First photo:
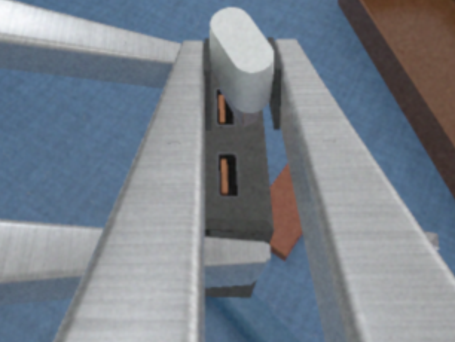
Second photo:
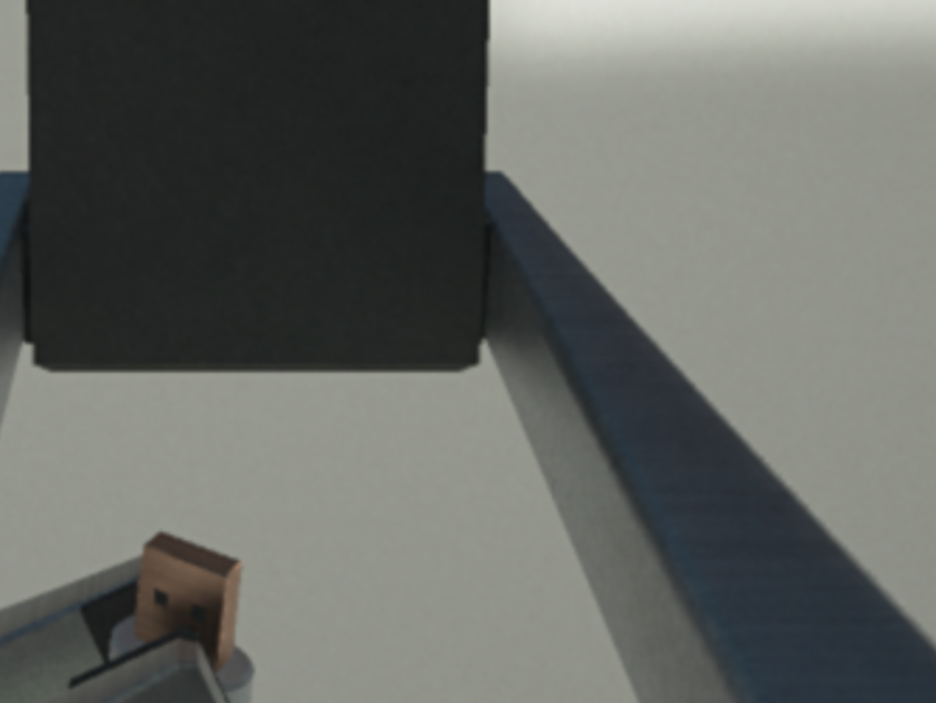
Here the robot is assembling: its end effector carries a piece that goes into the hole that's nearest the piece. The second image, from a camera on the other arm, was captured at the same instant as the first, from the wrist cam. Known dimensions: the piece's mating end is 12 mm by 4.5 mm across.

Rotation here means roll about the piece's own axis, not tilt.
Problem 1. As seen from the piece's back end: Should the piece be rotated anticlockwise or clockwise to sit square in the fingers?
clockwise
